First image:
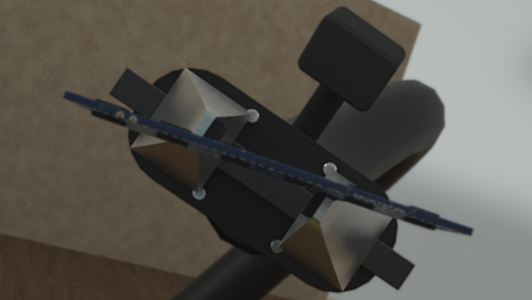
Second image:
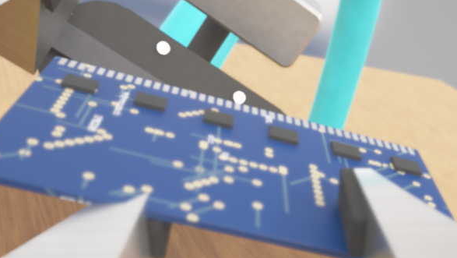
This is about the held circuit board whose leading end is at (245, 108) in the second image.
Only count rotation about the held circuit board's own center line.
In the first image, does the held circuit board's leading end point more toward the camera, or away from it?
toward
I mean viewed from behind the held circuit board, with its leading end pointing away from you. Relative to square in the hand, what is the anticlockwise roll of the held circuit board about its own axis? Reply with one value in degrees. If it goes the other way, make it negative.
-15.8
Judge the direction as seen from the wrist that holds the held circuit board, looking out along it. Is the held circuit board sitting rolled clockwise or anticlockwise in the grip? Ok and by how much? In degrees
clockwise, 15.8°
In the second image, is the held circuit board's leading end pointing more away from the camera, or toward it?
away
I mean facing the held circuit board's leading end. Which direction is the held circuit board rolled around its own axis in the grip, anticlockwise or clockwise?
anticlockwise
